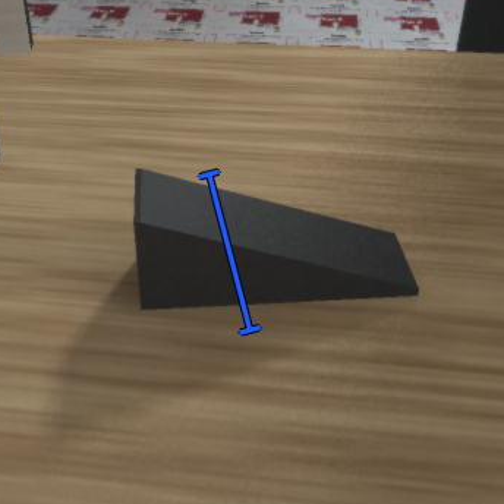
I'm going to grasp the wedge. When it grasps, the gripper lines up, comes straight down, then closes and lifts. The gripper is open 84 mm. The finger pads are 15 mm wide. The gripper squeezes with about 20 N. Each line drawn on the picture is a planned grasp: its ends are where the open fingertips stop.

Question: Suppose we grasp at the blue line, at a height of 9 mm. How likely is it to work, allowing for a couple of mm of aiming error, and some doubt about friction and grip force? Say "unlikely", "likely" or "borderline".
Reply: likely
